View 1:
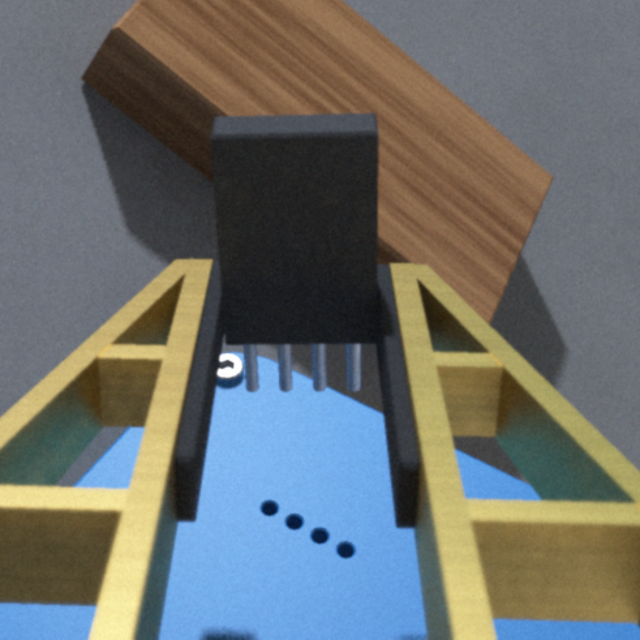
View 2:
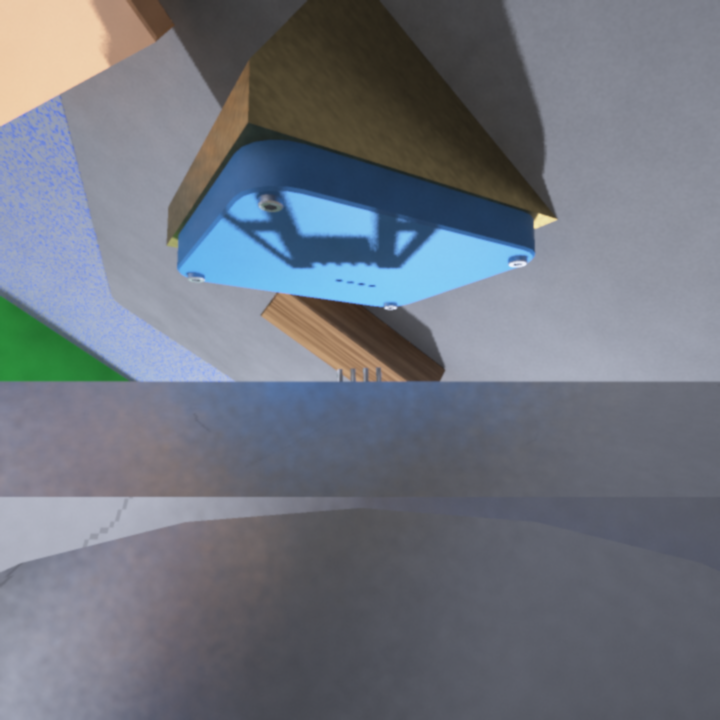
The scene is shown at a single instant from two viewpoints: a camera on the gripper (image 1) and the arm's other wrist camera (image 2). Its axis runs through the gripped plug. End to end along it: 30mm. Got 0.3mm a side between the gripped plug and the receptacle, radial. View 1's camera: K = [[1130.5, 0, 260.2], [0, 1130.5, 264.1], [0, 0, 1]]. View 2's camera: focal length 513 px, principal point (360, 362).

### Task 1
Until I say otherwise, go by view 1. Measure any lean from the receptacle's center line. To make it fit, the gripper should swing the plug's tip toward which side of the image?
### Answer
Left

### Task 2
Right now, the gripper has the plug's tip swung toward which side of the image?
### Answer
Right

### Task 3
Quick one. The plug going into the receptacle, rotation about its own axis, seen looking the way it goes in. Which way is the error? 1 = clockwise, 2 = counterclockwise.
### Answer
2

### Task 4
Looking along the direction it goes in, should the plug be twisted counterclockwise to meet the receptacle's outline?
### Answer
No.

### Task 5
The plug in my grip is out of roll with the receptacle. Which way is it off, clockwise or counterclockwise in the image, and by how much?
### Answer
Counterclockwise, by 31°.

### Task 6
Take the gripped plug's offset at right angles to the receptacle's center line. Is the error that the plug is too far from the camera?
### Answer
Yes

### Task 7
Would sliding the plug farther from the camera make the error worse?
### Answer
Yes

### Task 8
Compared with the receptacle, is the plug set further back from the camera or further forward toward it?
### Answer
Further back

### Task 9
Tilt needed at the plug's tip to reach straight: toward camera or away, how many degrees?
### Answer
Away, 12°

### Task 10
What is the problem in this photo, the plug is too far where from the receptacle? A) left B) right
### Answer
A
